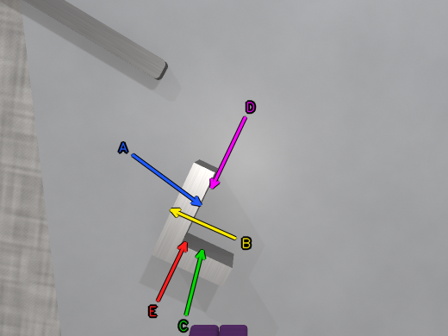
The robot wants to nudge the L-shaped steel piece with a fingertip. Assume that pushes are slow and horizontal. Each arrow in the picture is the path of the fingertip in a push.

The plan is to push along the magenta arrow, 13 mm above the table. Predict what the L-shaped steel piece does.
It slides along with almost no turn.
